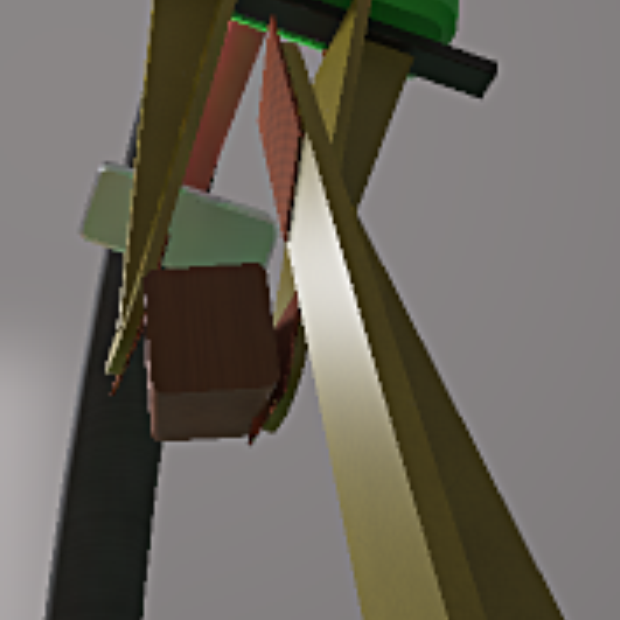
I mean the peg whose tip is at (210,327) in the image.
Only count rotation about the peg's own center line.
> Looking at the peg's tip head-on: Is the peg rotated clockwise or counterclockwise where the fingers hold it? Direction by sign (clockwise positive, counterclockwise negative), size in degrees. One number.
-22

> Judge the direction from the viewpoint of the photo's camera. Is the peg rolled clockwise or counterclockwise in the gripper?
Counterclockwise

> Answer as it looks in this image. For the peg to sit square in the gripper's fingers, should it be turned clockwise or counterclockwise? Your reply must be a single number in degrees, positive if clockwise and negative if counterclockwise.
22
